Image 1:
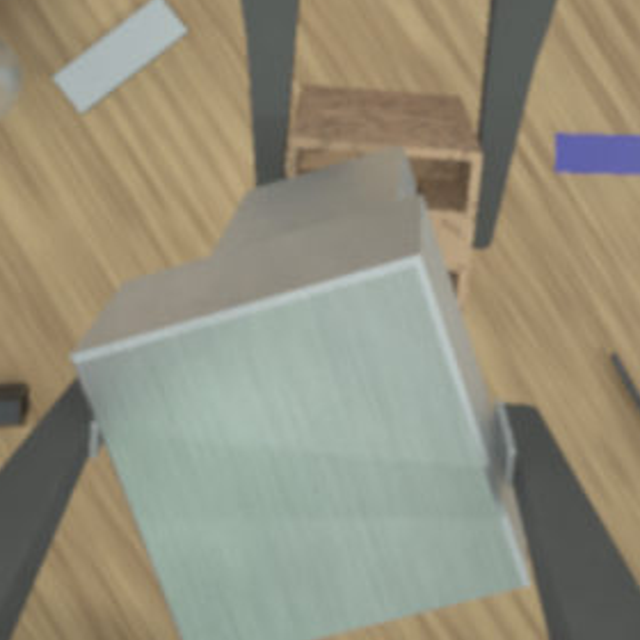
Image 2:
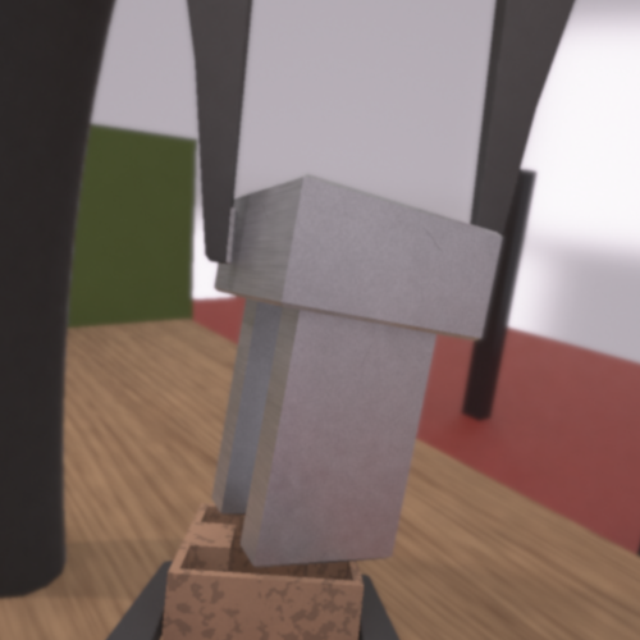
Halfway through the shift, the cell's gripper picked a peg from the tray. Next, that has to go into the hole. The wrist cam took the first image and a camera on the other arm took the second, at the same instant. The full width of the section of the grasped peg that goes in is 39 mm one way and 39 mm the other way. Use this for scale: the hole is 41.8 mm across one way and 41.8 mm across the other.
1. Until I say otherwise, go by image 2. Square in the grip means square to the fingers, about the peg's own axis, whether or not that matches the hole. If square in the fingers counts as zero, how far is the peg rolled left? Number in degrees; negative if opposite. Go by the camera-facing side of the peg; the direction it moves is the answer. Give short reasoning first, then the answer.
Across its tip, its midline runs from (233, 532) to (351, 528)
Square in the fingers, that would run from (231, 520) to (359, 539)
So it's rolled about 23° right
=> -23
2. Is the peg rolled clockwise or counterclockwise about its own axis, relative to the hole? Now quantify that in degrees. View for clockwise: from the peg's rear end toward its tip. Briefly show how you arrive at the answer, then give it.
Across its tip, its midline runs from (233, 532) to (351, 528)
Matched to the hole, that would run from (231, 520) to (359, 539)
So it's rolled about 23° counterclockwise
=> Counterclockwise, 23°
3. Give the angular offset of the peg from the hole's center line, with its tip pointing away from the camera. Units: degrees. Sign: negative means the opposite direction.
1
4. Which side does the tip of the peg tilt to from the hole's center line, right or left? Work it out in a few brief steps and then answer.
Tip at (296, 530)
50 mm back along its center line: (328, 355)
If it were straight, that would be at (314, 353)
The difference has a component of 14.3 px right
At about 3.64 px/mm, that's 14.3 / 3.64 = 3.9 mm
Its rear end leans asin(3.9 / 50) = 4° that way, so its tip points left
=> Left
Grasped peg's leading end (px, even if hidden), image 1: (350, 240)
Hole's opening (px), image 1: (377, 236)
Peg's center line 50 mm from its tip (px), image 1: (328, 344)
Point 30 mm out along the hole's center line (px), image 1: (380, 295)
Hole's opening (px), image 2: (271, 538)
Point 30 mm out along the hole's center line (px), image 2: (281, 432)
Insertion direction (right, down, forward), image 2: [-0.10, 0.99, 0.06]
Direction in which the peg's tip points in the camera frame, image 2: [-0.18, 0.98, 0.08]
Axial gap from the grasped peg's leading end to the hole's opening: 2.7 mm
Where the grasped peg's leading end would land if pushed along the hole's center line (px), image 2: (295, 539)
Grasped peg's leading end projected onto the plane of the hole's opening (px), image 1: (350, 236)
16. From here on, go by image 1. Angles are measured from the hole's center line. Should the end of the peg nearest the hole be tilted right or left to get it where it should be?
left
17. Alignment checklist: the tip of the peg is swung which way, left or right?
right
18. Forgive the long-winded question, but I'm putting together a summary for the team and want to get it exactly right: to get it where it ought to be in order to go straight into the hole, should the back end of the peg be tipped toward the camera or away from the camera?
Away
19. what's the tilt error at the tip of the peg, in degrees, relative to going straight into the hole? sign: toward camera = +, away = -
-2°
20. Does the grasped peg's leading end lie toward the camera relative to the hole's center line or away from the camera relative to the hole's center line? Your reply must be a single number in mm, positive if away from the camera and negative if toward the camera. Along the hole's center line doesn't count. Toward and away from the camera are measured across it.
-0.2
